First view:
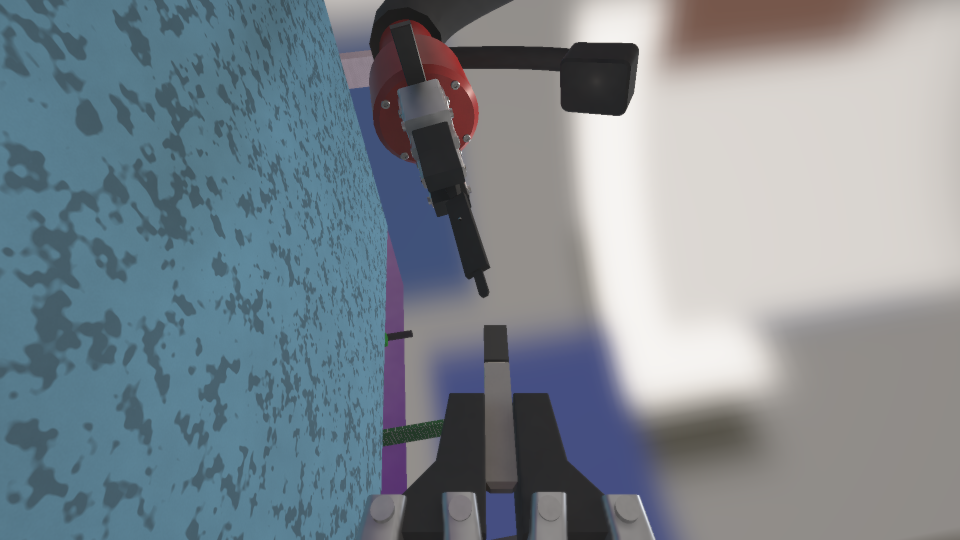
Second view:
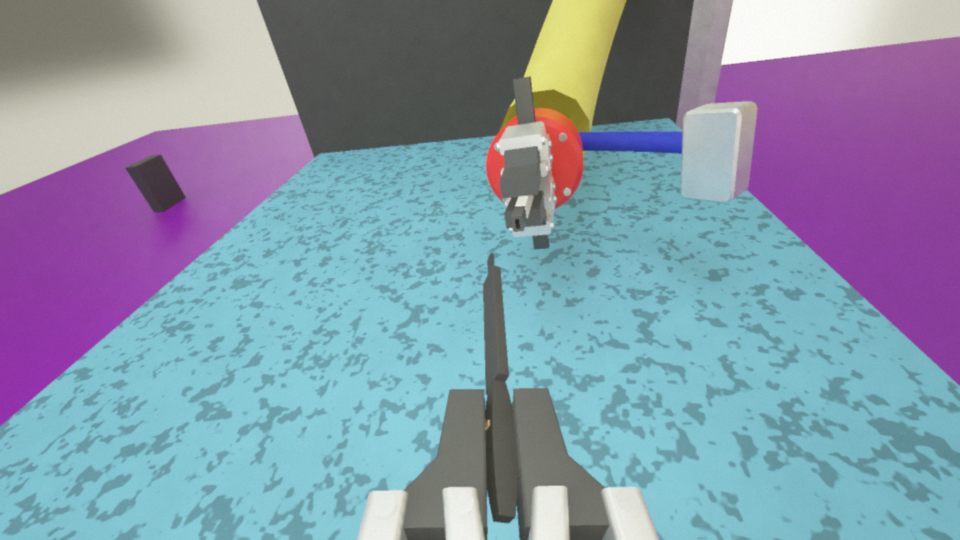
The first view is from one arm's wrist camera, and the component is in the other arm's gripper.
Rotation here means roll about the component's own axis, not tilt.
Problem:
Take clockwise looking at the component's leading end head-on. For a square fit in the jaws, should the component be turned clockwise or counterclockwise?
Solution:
clockwise
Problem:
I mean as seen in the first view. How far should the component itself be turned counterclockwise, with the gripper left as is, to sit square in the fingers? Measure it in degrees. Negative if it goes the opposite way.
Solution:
-20
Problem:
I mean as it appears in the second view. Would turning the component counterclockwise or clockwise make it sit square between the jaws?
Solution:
counterclockwise
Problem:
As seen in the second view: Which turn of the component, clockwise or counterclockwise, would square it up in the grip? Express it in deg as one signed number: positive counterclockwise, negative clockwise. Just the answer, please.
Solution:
20
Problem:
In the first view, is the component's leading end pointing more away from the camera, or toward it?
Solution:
toward
